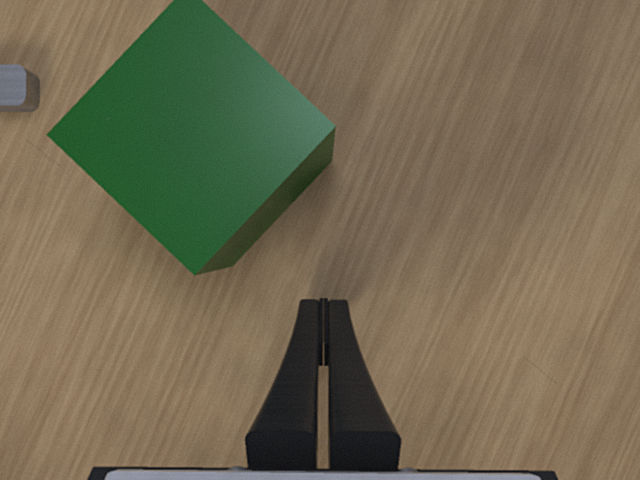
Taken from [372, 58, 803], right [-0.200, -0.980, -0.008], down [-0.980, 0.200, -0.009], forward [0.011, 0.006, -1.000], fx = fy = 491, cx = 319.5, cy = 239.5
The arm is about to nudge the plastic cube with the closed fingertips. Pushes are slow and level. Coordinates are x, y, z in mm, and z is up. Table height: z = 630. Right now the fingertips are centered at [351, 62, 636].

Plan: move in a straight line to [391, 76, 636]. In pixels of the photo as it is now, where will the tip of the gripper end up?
[261, 201]

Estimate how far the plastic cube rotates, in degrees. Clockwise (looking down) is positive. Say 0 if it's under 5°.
0
